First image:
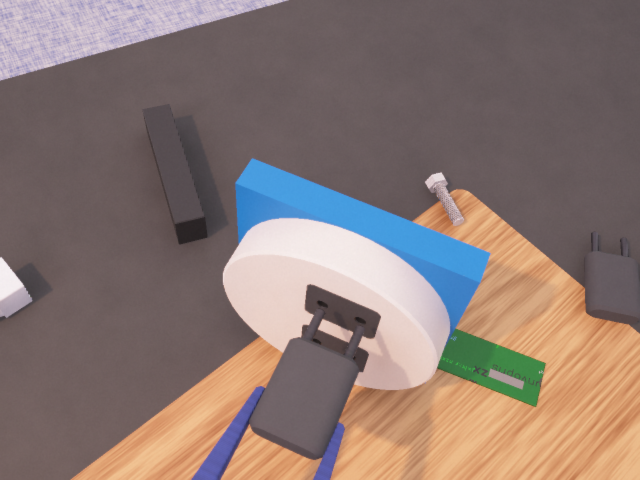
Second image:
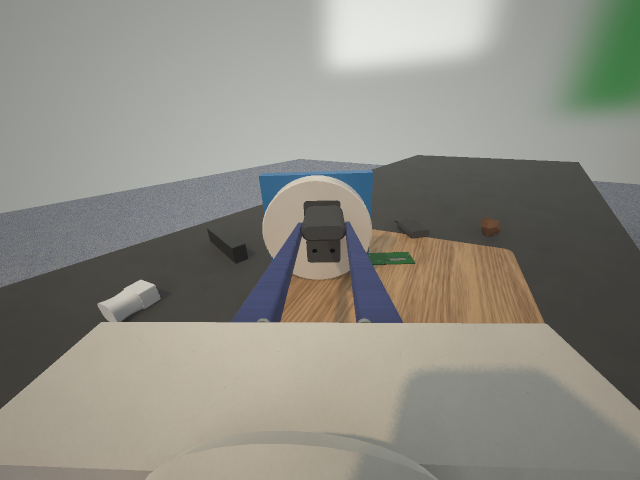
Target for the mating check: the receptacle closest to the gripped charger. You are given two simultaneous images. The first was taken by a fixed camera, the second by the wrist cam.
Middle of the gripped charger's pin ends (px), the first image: (341, 319)
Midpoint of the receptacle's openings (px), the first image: (341, 312)
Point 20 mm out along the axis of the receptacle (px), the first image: (323, 349)
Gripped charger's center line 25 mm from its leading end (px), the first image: (318, 367)
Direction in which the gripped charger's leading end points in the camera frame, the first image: [0.39, -0.75, 0.54]
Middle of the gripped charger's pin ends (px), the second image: (324, 207)
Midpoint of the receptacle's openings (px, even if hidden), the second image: (322, 214)
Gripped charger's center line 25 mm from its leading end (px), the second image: (323, 216)
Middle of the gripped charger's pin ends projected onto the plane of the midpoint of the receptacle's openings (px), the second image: (324, 204)
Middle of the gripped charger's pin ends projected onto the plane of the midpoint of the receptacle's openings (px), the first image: (348, 303)
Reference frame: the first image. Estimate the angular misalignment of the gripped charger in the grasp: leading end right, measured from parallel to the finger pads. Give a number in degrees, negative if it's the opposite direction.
-1.1
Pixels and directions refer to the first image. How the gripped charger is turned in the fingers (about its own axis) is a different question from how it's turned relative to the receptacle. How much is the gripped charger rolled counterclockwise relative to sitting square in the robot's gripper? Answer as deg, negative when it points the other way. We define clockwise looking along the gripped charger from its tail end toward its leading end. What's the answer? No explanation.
0.0
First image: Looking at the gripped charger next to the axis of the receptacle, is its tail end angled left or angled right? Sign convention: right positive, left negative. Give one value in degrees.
0.8
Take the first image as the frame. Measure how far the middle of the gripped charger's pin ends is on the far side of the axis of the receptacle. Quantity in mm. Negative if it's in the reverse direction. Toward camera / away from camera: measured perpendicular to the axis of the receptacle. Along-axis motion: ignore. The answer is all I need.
-11.0
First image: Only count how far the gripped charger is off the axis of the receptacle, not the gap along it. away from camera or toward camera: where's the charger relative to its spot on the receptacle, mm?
toward camera, 11.0 mm
